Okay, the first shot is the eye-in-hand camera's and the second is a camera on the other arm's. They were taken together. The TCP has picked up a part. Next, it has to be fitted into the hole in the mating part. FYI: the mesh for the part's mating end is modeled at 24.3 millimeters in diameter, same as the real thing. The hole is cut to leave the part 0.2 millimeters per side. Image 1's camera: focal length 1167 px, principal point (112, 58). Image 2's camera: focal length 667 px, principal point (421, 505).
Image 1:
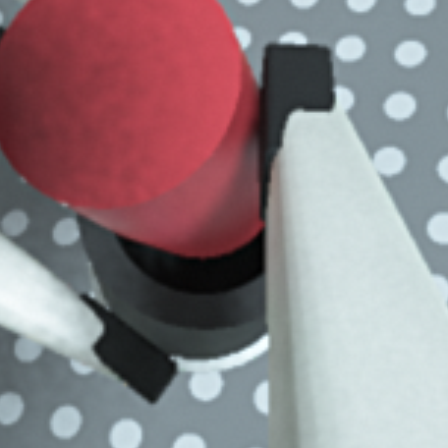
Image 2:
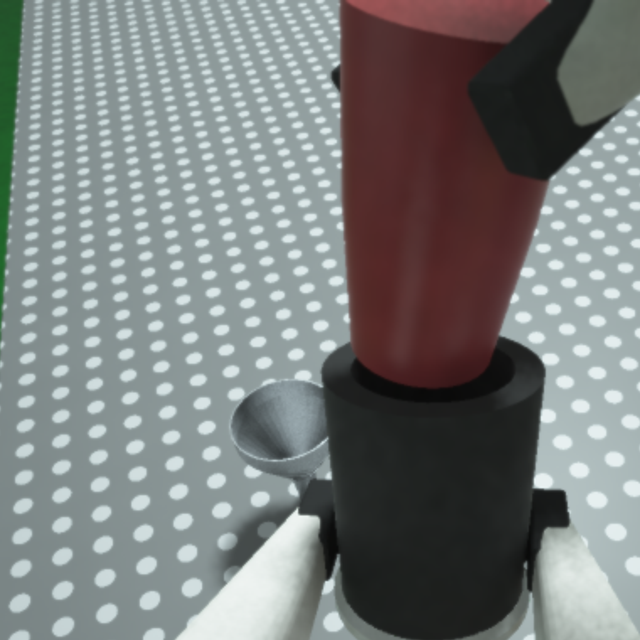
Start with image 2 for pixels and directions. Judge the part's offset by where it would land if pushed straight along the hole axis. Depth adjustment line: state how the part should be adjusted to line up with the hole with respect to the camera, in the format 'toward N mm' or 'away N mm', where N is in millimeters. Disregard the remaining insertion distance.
away 1 mm

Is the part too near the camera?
Yes

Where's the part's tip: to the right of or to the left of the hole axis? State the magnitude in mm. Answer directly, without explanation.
left, 2 mm

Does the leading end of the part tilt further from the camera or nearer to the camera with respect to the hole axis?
further

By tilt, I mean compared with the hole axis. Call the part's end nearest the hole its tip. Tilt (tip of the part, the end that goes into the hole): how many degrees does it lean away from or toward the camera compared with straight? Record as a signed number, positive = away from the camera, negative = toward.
12.1°
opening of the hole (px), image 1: (202, 200)
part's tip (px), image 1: (202, 177)
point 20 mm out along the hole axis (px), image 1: (205, 160)
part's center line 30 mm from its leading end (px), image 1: (138, 108)
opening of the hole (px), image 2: (433, 366)
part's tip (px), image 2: (421, 344)
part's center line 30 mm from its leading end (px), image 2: (452, 115)
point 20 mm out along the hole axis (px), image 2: (433, 223)
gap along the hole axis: 4 mm
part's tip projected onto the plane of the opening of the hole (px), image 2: (421, 369)
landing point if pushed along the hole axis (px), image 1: (201, 184)
